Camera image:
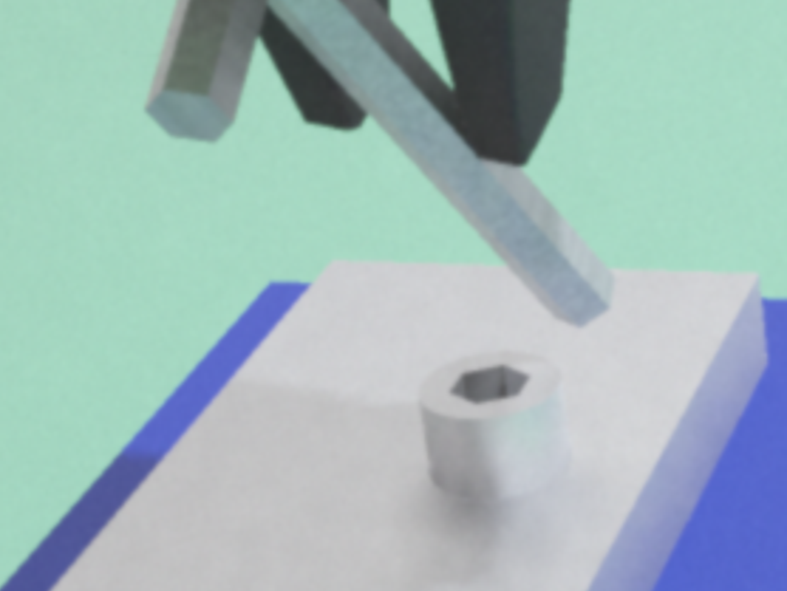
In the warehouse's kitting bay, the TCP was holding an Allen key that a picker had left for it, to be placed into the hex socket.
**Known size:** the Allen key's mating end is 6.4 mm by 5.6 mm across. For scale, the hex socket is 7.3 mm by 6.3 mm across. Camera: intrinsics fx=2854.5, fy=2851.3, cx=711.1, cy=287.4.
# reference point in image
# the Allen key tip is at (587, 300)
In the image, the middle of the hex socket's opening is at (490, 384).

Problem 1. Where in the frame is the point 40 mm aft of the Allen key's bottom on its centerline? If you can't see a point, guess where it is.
(337, 19)

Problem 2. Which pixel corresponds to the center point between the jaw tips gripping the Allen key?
(433, 114)

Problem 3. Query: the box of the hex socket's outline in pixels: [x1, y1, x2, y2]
[450, 365, 529, 403]

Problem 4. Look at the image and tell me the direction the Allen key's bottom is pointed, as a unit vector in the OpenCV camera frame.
[0.44, 0.54, 0.72]

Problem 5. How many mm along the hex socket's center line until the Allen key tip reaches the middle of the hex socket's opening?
5 mm

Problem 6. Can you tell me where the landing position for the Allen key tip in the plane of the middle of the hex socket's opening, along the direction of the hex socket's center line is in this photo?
(593, 348)

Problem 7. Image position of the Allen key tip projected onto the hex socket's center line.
(483, 335)

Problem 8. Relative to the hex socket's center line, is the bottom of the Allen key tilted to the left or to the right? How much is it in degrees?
right, 25°

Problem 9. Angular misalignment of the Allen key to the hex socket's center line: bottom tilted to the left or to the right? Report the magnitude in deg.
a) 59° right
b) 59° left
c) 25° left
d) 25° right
d

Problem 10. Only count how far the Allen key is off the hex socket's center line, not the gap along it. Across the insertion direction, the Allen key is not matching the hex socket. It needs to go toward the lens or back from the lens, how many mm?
Toward the lens, 4 mm.

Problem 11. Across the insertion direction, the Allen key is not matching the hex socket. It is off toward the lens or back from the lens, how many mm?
Back from the lens, 4 mm.

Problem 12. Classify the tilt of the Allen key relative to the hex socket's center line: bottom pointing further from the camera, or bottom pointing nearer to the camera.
further

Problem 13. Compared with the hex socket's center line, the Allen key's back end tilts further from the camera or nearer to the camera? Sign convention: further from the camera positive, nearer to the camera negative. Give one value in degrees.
-24

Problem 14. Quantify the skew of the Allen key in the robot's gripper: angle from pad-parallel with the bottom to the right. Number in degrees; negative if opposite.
21

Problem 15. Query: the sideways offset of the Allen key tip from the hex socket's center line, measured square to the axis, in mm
10 mm
